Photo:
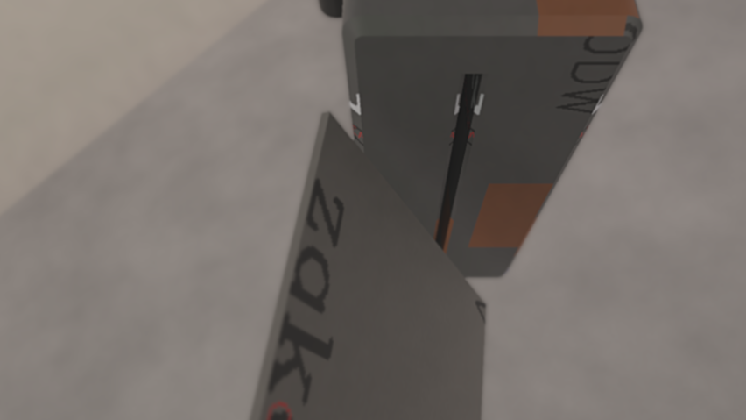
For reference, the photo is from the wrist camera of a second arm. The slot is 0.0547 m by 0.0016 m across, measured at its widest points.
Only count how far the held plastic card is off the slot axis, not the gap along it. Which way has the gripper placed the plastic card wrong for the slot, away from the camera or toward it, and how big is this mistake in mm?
Toward the camera, 2 mm.

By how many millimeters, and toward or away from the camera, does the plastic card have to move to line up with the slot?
2 mm away from the camera.

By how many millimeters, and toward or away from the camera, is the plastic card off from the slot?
2 mm toward the camera.

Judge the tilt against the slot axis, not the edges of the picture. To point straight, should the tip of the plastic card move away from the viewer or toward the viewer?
toward

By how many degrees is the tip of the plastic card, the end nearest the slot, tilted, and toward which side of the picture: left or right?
7° to the right

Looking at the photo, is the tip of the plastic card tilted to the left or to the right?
To the right.

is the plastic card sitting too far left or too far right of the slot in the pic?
too far left

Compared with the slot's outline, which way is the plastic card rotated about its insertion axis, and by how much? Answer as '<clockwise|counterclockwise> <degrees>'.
counterclockwise 24

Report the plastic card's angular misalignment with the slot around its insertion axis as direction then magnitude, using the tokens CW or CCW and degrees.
CCW 24
